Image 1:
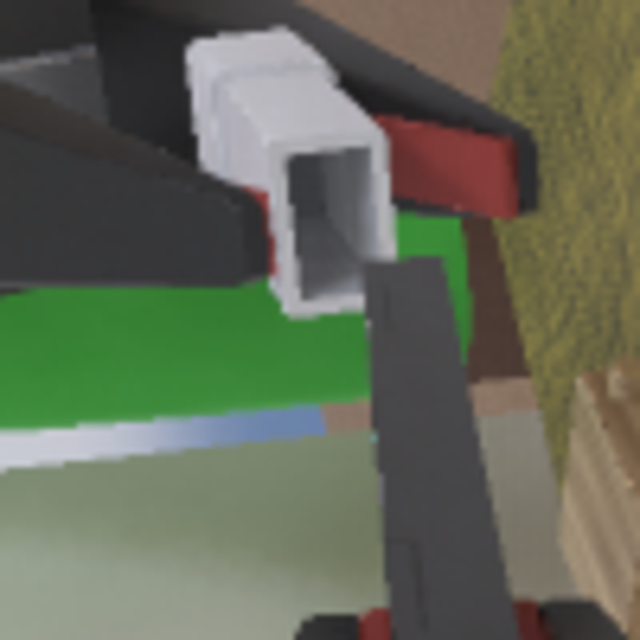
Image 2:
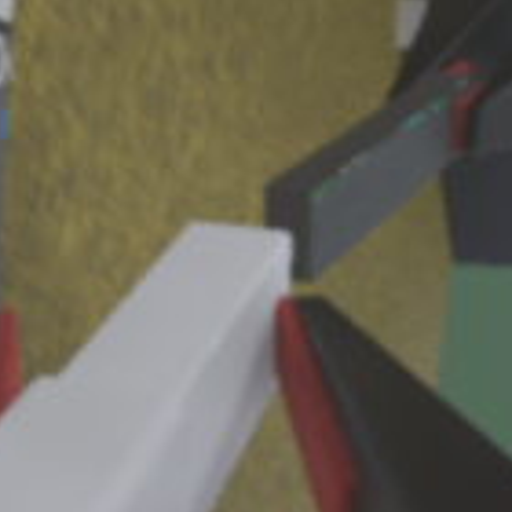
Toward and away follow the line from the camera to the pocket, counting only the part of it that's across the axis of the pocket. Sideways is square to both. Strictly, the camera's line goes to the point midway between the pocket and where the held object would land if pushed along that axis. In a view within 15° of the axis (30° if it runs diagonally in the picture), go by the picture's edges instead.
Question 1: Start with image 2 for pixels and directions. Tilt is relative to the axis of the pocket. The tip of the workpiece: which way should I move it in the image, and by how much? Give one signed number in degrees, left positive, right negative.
-9.1°
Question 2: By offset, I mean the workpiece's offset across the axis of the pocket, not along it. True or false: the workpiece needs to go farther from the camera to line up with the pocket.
False
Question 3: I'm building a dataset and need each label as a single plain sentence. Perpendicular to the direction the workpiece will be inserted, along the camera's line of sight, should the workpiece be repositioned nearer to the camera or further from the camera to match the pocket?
It should be repositioned nearer to the camera.
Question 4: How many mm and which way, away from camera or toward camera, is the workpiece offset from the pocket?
4 mm away from the camera.
